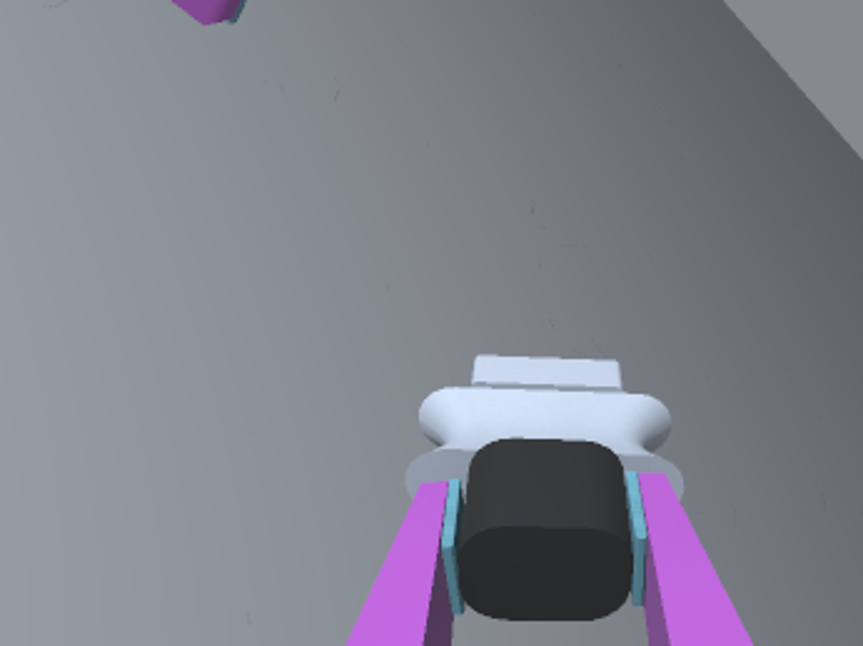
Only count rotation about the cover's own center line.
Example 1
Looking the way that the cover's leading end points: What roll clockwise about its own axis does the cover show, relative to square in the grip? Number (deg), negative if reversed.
4
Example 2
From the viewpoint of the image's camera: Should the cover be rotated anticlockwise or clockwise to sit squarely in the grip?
anticlockwise
